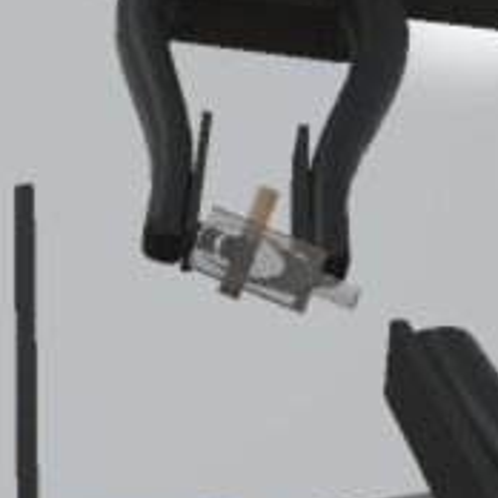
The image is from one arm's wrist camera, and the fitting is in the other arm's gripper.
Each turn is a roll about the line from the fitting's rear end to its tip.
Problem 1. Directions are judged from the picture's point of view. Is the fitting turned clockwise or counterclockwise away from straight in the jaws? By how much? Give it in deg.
13.7° clockwise

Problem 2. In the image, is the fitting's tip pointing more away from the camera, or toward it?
Toward

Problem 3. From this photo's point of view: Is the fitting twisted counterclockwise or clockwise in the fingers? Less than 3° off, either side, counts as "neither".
Clockwise
